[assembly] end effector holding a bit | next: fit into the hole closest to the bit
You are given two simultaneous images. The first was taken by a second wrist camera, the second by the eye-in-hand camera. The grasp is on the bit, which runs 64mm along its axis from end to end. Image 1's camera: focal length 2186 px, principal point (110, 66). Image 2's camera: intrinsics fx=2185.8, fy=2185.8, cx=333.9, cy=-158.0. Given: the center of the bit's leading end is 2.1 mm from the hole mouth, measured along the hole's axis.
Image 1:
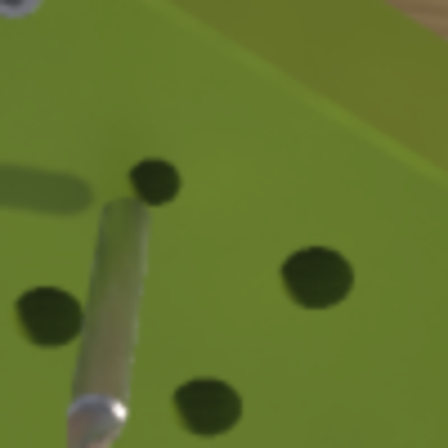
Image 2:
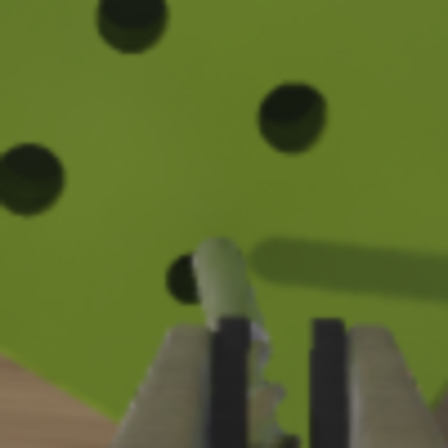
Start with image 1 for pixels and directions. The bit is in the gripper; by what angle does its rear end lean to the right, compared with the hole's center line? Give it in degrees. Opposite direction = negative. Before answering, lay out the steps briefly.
Leading end at (126, 216)
30 mm back along its center line: (94, 430)
If it were straight, that would be at (107, 431)
The difference has a component of 12.8 px to the left
At about 13.59 px/mm, that's 12.8 / 13.59 = 0.9 mm
Its rear end leans asin(0.9 / 30) = 2° that way, so its leading end points to the right
=> -2
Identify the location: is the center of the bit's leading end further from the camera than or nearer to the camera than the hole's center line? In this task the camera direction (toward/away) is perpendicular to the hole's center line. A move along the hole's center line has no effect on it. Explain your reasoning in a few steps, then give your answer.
Image 1: leading end at (126, 216), hole at (154, 182)
Image 2: leading end at (217, 259), hole at (191, 279)
Let g be the gap along the axis, d the offset away from image 1's camera, and s the offset to the right in image 1
s ≈ -2.1 mm
In image 1 it looks 3.1 mm out along the axis: 0.51 g + 0.86 d + 0.01 s = 3.1
In image 2 it looks -1.5 mm out along the axis: 0.24 g - 0.96 d - 0.13 s = -1.5
Solving: g = 2.1 mm, d = 2.4 mm
=> further
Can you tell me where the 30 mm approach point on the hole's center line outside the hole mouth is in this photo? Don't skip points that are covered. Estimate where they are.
(139, 390)
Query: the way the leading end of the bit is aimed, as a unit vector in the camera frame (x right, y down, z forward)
[0.08, -0.46, 0.88]
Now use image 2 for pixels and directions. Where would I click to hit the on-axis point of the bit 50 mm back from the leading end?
(267, 441)
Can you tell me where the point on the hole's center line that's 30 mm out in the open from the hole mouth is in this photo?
(200, 377)
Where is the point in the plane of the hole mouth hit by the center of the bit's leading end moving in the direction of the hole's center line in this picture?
(216, 254)
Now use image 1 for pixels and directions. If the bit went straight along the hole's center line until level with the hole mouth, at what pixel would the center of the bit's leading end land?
(127, 203)
